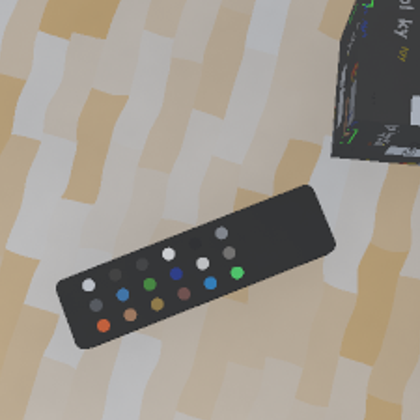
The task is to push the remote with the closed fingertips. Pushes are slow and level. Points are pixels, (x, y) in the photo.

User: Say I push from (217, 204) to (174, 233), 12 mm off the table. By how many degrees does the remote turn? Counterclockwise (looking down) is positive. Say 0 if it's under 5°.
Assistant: 0
